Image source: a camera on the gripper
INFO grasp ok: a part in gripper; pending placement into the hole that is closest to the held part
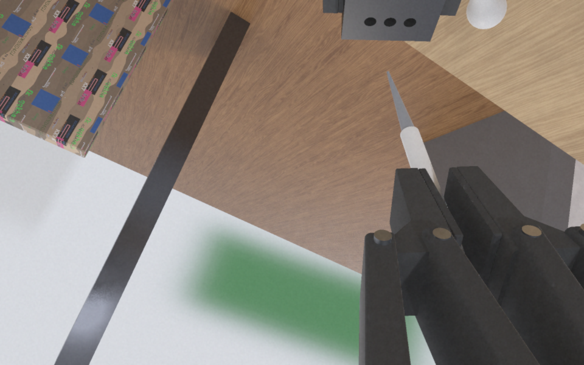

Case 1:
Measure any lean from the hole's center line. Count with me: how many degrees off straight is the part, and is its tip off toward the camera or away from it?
17 degrees, away from the camera.

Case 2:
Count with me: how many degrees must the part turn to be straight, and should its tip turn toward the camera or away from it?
17 degrees, toward the camera.

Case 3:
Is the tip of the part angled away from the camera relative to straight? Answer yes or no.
yes

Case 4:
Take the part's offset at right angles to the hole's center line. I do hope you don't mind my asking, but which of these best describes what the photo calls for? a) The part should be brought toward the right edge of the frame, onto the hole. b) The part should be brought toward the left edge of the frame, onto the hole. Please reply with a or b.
a

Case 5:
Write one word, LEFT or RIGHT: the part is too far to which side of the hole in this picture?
LEFT

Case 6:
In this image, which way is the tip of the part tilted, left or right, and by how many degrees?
Left, 11 degrees

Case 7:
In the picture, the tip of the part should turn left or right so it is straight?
right

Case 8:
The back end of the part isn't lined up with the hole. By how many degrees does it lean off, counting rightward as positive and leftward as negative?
+11°
